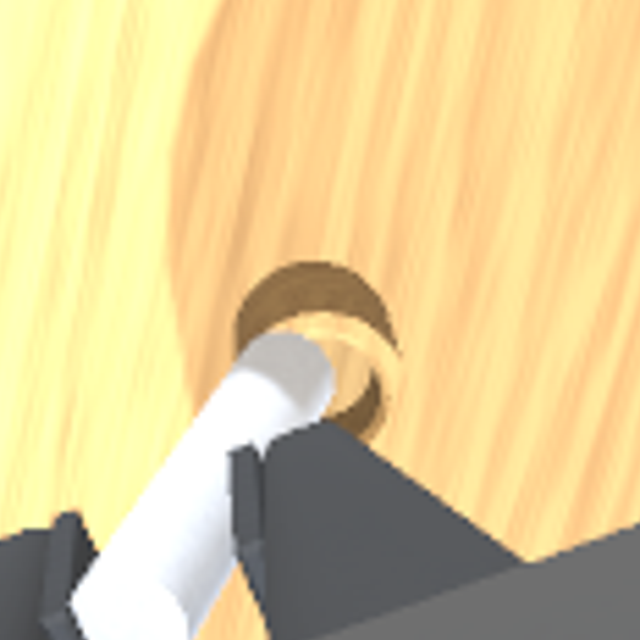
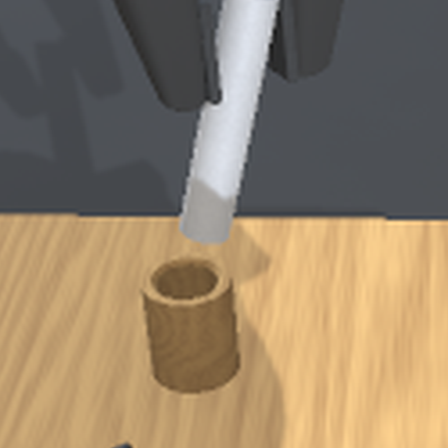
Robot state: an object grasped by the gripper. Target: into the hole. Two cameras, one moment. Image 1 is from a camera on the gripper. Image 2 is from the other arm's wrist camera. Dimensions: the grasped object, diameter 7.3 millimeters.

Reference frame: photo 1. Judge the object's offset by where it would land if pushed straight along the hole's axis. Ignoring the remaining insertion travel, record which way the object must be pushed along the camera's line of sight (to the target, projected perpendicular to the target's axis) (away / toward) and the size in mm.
Away, 5.6 mm
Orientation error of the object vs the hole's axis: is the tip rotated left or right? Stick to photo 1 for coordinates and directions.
right
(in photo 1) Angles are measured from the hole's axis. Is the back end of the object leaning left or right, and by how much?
Left, 16.4°
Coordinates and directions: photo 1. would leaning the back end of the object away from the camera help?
no
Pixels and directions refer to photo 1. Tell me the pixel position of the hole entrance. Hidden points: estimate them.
[321, 397]
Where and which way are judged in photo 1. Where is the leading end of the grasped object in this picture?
[286, 377]
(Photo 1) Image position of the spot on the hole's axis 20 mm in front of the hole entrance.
[334, 486]
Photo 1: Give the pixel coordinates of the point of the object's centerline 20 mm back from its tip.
[209, 498]
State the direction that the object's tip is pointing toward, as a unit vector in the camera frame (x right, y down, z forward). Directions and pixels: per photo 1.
[0.30, -0.44, 0.84]
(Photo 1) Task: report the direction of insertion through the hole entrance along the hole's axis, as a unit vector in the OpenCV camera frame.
[0.03, -0.36, 0.93]
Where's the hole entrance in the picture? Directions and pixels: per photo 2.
[186, 278]
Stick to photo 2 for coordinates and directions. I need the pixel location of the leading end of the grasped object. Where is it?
[203, 232]
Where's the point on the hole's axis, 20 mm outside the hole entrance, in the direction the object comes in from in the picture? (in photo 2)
[173, 163]
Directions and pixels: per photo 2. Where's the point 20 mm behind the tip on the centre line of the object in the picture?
[230, 103]
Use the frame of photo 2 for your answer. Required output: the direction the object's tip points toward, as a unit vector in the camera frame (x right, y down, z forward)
[-0.25, 0.85, 0.47]
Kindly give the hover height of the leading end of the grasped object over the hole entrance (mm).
11.3 mm
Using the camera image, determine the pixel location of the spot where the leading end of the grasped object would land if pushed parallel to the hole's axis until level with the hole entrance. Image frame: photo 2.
[210, 295]
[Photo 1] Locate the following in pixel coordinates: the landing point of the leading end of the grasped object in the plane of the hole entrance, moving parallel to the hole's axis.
[282, 334]
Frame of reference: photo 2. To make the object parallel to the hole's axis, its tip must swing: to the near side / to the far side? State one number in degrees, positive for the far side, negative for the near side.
+6.5
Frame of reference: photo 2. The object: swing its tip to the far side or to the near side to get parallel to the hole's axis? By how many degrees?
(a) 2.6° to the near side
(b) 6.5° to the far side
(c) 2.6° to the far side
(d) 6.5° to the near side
b
